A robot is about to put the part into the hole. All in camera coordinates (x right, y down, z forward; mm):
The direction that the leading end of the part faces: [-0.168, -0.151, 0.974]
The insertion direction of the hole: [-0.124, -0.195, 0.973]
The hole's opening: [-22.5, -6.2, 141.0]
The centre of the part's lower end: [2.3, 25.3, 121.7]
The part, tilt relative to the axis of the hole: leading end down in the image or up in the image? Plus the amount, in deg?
2° down

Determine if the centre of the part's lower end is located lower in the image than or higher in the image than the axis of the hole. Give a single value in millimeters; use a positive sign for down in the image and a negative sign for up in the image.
+27.1

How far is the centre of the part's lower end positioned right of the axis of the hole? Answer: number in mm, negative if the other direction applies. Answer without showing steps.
+21.5

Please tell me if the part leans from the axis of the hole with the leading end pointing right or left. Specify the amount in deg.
3° left
